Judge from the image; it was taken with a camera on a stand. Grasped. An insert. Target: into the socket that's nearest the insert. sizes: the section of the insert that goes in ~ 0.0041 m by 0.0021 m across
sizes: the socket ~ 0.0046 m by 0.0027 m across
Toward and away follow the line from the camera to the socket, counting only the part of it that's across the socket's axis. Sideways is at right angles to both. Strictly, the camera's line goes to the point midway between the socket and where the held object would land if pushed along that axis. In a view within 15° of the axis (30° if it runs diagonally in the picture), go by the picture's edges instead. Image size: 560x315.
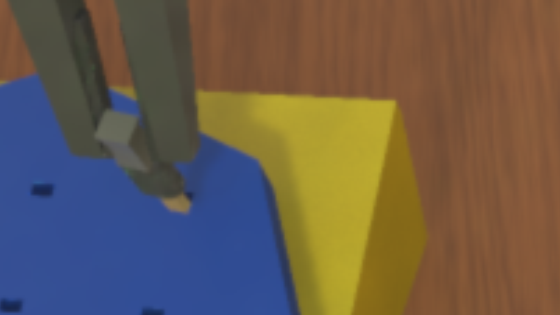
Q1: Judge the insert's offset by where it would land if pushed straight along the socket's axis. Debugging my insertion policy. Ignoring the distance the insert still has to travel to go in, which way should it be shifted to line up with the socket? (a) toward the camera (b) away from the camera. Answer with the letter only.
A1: b

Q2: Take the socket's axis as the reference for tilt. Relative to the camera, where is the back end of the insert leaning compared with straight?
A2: Toward the camera

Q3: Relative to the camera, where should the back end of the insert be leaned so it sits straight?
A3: Away from the camera

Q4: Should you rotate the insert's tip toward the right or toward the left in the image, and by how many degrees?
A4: Toward the left, 4°

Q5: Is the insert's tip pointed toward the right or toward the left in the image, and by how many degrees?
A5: Toward the right, 4°

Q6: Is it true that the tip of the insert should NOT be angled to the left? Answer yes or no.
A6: no
